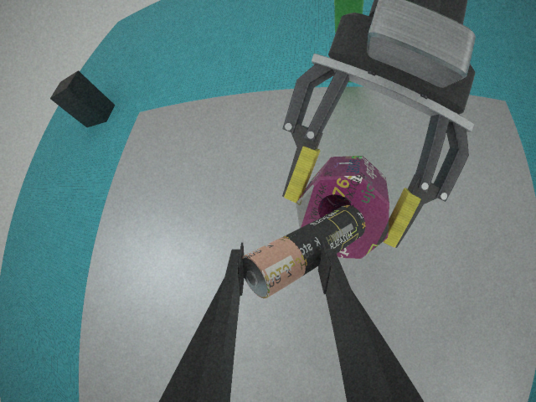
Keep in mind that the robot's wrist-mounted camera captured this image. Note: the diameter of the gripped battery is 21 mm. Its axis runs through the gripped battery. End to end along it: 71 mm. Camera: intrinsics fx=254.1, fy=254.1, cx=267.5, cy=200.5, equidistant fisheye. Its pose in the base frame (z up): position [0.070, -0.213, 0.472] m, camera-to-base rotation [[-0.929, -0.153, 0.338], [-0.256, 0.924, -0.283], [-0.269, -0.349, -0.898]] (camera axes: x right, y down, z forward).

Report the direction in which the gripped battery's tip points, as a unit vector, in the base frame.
[-0.50, -0.62, -0.60]
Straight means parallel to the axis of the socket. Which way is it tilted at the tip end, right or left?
right
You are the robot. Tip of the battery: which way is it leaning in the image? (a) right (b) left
a
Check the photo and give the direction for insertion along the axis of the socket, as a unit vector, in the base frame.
[0.00, -0.71, -0.71]
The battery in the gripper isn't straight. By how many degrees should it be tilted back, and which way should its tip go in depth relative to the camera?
4°, tip away from the camera
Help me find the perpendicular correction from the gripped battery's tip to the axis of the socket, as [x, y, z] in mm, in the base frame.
[10.9, -0.5, 0.5]
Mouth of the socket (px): (335, 210)
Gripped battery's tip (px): (350, 222)
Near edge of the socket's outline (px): (338, 195)
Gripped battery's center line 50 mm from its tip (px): (288, 258)
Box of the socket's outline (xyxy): [318, 194, 352, 226]
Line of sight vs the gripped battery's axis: 42 deg
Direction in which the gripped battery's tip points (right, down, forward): [0.78, -0.29, 0.55]
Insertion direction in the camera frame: [0.37, -0.41, 0.83]
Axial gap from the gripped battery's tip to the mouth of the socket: 9.5 mm
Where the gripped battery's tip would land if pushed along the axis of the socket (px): (352, 214)
